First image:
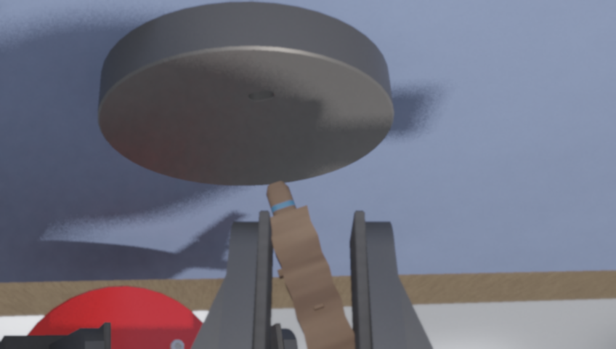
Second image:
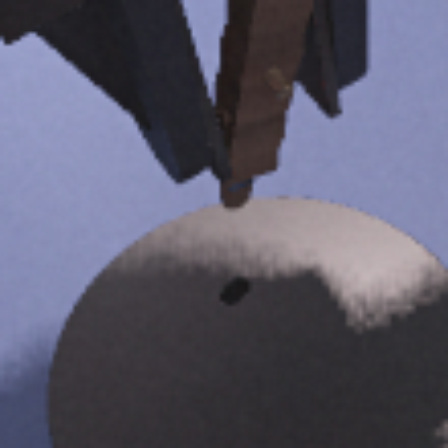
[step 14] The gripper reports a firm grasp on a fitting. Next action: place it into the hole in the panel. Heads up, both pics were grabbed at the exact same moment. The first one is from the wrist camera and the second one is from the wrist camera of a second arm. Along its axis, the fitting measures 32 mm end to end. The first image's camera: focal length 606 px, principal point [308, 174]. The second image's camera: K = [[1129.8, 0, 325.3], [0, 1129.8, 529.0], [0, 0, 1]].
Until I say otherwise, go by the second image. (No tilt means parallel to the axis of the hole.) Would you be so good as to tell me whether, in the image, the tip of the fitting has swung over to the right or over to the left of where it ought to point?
It has swung 15° over to the left.

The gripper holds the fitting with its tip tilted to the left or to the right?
The tip is tilted to the left.

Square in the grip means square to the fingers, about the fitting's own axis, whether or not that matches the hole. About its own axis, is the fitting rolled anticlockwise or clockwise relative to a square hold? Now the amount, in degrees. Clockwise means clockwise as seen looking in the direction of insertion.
1 degree anticlockwise

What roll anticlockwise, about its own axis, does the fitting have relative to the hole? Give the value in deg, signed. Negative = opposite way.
-15

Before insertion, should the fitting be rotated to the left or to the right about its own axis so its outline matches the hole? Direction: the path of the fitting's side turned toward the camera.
Right

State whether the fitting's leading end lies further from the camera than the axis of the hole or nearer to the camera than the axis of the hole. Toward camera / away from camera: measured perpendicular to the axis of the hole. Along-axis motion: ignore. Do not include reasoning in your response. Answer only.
Further

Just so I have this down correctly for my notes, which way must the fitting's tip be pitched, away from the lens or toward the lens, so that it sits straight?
Away

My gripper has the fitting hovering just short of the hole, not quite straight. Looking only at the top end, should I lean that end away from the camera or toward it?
Toward the camera.
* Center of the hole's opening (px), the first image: [261, 96]
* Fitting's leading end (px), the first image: [275, 184]
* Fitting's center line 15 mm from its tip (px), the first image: [302, 262]
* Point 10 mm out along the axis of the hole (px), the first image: [262, 143]
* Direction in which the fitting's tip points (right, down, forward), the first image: [-0.33, -0.87, 0.36]
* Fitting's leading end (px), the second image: [233, 203]
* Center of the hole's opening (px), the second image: [235, 290]
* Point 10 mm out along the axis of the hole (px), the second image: [227, 248]
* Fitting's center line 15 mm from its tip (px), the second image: [250, 108]
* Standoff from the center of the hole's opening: 18.1 mm
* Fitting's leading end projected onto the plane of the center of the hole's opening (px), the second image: [247, 284]
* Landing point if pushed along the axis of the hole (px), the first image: [271, 95]
